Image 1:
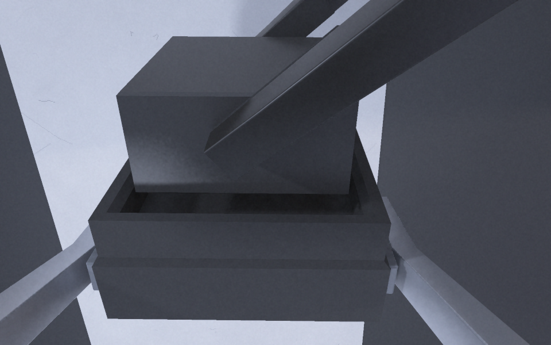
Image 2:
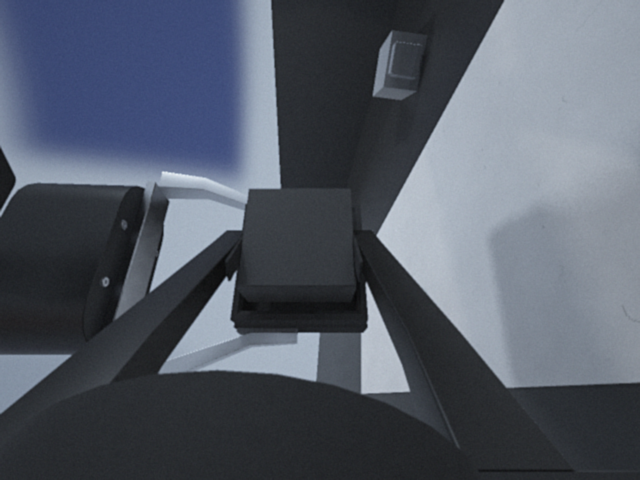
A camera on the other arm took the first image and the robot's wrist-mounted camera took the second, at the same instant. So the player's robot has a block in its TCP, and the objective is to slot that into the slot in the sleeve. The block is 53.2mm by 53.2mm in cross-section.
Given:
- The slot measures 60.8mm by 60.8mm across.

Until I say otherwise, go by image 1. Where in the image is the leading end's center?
(248, 146)
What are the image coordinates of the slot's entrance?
(249, 150)
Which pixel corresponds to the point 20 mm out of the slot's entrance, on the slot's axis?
(247, 87)
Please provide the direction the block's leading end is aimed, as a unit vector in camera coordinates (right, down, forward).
[0.00, 0.86, 0.52]
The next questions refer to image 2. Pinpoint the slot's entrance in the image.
(301, 256)
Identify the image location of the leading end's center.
(301, 255)
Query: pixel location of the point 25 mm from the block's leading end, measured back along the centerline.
(298, 234)
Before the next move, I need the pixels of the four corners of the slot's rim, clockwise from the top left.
(252, 210), (352, 210), (358, 310), (241, 310)
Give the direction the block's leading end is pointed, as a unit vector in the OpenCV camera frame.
[0.00, 0.44, 0.90]
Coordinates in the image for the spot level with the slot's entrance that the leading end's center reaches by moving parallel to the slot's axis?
(301, 256)
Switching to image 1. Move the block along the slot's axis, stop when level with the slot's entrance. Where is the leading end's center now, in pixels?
(249, 150)
